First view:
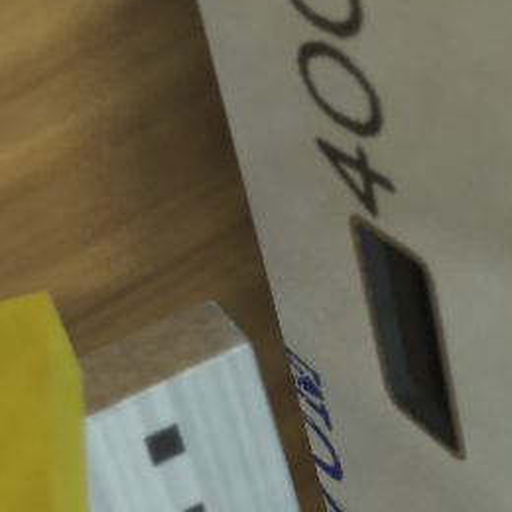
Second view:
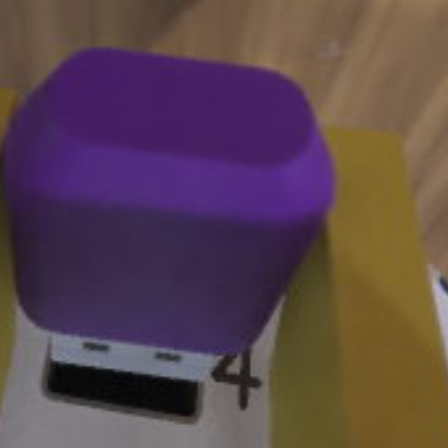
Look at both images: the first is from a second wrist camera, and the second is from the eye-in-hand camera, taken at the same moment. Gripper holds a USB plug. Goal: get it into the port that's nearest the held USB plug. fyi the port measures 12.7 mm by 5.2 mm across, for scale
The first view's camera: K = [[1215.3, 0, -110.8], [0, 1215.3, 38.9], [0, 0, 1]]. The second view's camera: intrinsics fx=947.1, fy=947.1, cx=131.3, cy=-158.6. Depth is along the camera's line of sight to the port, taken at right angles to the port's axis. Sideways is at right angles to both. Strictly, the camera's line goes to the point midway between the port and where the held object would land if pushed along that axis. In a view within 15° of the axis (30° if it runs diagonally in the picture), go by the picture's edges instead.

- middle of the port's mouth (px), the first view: (407, 337)
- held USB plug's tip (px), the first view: (257, 408)
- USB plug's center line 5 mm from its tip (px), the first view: (170, 449)
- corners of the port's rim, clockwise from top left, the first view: (354, 218), (425, 266), (460, 456), (392, 399)
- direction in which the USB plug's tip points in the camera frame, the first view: [0.91, -0.39, 0.09]
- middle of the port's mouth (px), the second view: (124, 370)
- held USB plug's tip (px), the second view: (130, 340)
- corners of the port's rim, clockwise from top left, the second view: (57, 324), (201, 349), (195, 418), (45, 392)
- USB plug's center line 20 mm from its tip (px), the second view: (150, 250)
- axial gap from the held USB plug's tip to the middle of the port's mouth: 9 mm
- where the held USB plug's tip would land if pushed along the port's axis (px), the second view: (125, 361)
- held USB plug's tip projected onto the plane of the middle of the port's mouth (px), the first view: (398, 331)
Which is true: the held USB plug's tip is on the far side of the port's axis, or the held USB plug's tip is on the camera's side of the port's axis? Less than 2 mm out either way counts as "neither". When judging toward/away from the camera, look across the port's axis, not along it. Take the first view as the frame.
neither
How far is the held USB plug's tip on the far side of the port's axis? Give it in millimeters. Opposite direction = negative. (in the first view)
+1
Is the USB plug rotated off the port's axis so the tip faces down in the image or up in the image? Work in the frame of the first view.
down
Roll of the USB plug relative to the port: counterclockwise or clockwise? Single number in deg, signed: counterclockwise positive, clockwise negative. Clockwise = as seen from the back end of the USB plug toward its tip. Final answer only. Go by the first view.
+2
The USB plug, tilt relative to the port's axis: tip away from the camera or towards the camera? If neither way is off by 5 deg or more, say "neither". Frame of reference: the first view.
neither
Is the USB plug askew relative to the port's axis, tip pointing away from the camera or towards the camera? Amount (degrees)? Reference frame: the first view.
3 deg towards
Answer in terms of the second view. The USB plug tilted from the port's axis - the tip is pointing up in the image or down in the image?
down
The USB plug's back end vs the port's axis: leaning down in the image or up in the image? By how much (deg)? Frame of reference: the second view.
4 deg up
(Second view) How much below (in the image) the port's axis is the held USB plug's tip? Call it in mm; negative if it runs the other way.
-1
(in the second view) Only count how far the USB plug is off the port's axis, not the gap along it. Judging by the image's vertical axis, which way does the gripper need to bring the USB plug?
Down
